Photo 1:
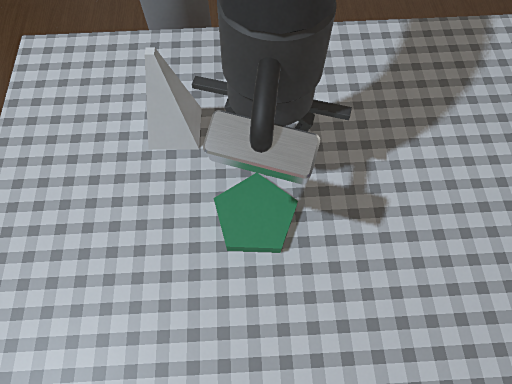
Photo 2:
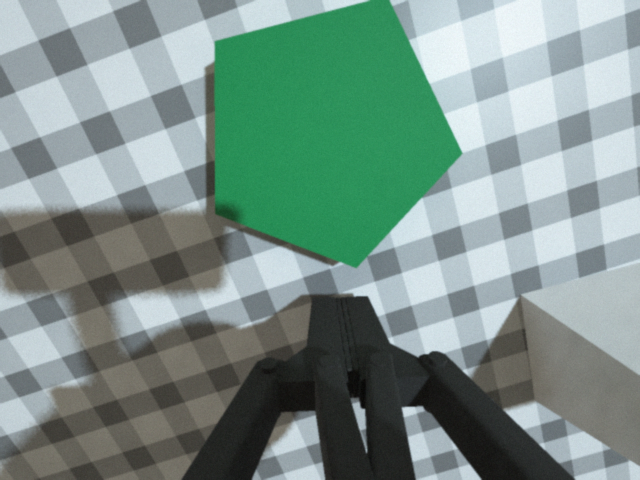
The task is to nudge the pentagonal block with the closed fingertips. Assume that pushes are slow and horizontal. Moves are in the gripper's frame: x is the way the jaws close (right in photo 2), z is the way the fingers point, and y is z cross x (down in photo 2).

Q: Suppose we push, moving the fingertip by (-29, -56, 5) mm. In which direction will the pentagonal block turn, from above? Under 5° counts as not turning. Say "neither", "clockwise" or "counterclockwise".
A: clockwise
